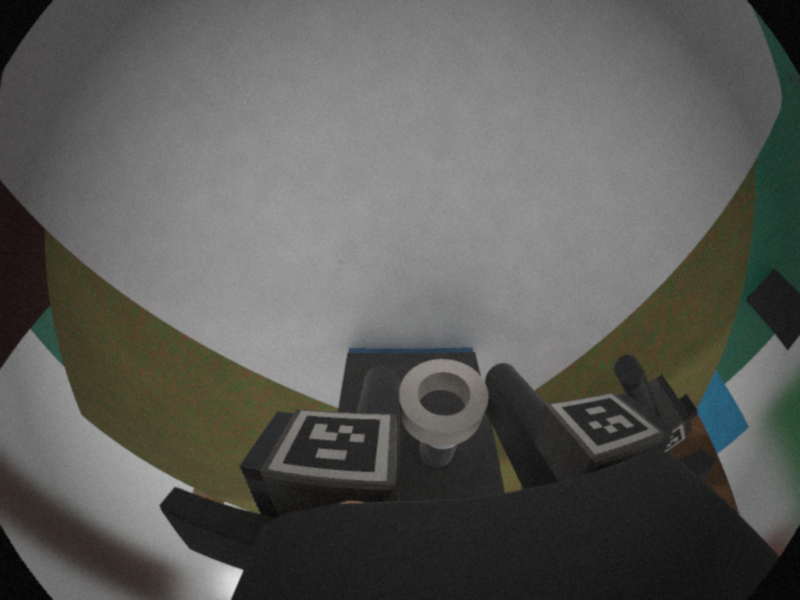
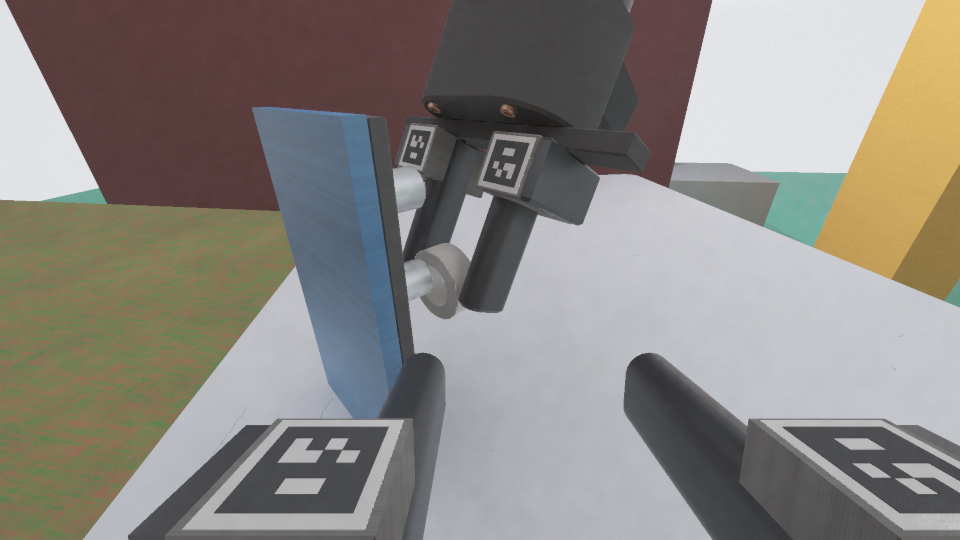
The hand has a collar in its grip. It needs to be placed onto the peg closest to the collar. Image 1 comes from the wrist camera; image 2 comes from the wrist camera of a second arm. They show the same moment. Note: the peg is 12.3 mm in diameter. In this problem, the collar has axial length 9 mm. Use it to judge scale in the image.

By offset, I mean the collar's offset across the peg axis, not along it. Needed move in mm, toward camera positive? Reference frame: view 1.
5.2 mm

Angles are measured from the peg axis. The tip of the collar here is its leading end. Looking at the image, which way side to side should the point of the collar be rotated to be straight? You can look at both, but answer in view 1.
Left

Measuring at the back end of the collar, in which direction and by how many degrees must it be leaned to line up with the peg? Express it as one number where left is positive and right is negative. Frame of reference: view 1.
-2°

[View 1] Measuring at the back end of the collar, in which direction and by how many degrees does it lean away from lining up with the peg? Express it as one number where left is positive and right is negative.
+2°

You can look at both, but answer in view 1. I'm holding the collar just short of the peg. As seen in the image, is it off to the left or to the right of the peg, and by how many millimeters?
To the left, 1.7 mm

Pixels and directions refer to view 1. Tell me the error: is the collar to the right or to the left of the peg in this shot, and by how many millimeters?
To the left, 1.7 millimeters
